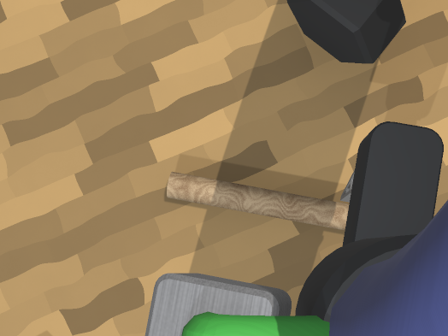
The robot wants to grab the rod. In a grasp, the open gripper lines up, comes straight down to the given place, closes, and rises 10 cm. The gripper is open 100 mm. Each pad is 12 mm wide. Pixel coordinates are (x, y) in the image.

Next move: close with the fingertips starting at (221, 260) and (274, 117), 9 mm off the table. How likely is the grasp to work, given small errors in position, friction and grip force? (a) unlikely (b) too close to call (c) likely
b
